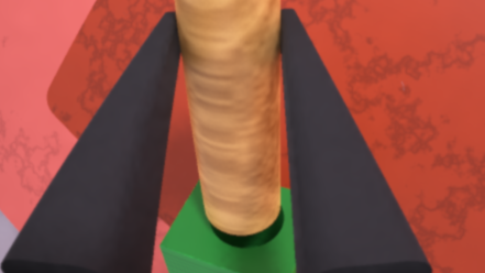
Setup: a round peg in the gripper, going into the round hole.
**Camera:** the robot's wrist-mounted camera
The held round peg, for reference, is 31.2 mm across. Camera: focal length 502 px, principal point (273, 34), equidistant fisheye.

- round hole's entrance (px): (246, 217)
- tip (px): (242, 204)
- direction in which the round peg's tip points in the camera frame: [0.01, 0.84, 0.54]
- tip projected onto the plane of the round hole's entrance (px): (243, 219)

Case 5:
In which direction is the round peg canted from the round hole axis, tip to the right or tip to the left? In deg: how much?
0°

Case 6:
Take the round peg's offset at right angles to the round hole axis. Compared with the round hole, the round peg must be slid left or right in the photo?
Right

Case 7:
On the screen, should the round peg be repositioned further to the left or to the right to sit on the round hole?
It should be repositioned further to the right.

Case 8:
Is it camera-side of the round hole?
Yes.

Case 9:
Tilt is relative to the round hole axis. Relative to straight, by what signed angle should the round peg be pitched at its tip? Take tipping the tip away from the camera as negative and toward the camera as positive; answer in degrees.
-2°

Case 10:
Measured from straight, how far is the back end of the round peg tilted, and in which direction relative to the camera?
2°, away from the camera
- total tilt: 2°
